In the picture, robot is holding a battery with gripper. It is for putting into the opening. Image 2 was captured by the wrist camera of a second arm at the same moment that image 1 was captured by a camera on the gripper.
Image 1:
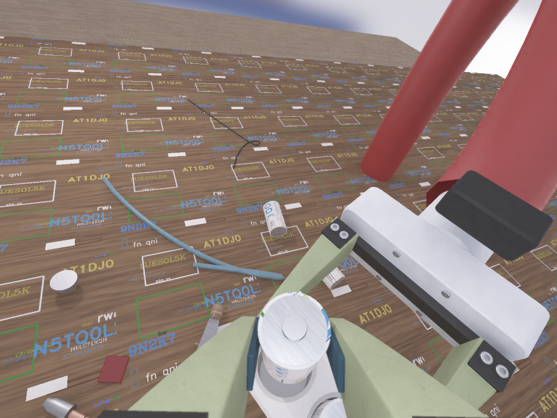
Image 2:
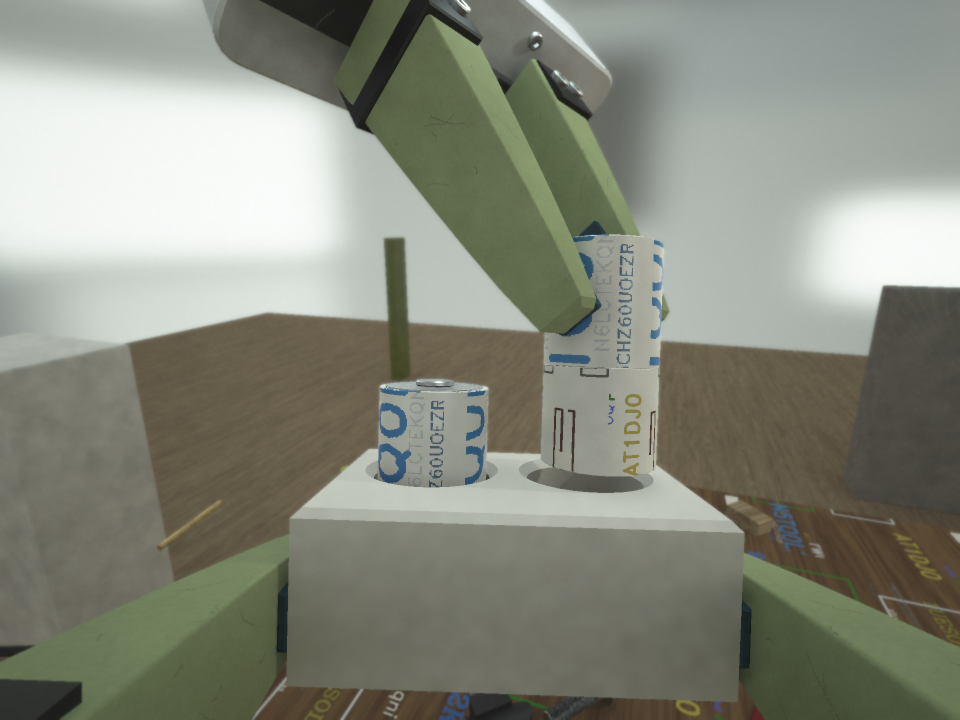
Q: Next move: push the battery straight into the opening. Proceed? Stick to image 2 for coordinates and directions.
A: No. Move the battery 0.0028 m left and 0.0037 m away from the camera. Then slide it straight in.
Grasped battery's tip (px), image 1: [289, 353]
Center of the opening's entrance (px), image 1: [285, 364]
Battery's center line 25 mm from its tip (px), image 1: [291, 342]
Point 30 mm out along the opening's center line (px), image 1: [287, 353]
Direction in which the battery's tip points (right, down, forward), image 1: [-0.02, 0.60, 0.80]
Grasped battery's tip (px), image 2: [596, 462]
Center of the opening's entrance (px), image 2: [584, 472]
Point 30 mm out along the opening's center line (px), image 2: [588, 348]
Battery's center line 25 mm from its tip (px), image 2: [600, 354]
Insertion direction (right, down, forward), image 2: [-0.03, 1.00, 0.02]
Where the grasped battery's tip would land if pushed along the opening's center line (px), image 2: [596, 477]
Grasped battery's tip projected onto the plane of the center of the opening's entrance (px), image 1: [288, 354]

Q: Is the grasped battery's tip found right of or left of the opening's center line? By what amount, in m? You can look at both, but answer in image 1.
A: 0.0019 m right

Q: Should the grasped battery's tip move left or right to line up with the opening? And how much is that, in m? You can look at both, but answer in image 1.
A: 0.0019 m left
